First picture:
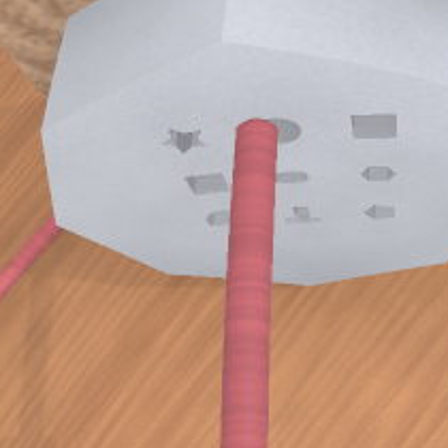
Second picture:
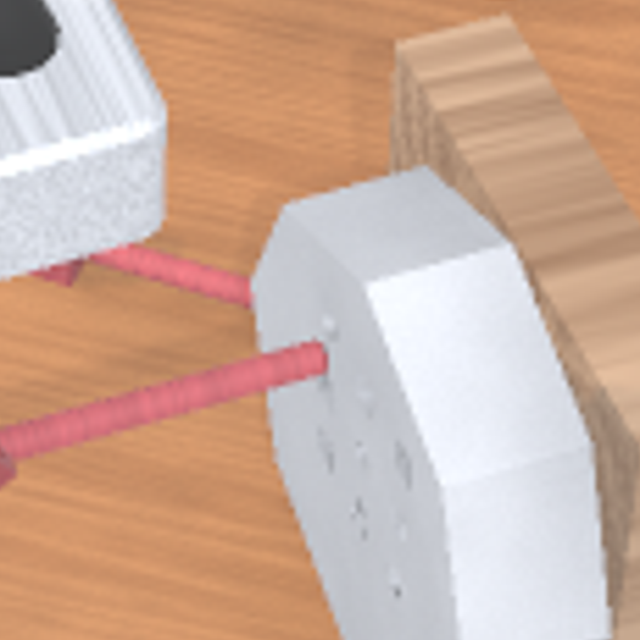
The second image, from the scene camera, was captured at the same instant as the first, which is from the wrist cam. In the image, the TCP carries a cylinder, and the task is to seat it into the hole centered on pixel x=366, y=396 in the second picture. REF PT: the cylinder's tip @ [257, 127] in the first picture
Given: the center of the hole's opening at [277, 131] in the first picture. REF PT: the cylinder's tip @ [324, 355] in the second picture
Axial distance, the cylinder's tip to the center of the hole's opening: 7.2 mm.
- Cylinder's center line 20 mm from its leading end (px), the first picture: [249, 263]
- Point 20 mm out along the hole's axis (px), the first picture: [272, 249]
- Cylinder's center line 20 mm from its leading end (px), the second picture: [198, 390]
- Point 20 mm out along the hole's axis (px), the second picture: [243, 431]
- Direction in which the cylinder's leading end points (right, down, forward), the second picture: [0.93, -0.27, 0.25]
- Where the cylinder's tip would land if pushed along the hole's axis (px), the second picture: [368, 342]
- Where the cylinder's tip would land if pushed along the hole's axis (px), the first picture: [260, 85]
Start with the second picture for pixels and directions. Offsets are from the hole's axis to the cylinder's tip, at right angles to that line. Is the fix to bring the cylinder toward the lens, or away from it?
Away from the lens, 9.0 mm.
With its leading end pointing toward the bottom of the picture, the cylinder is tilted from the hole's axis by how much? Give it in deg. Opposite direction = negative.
0
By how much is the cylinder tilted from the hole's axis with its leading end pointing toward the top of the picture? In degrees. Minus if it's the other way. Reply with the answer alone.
0
